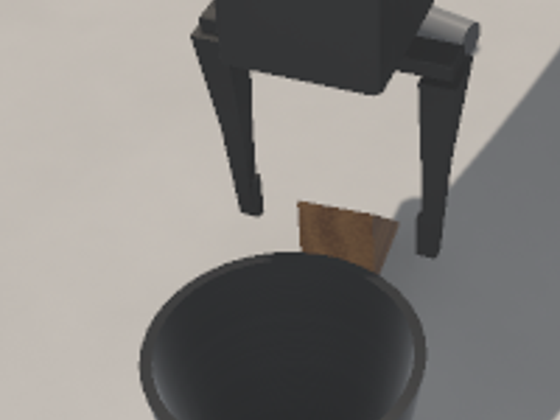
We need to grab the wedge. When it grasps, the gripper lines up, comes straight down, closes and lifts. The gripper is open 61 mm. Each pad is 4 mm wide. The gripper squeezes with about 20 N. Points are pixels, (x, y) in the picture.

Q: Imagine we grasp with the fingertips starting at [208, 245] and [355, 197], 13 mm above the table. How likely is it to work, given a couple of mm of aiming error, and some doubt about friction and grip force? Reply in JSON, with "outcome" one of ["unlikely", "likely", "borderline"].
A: {"outcome": "unlikely"}
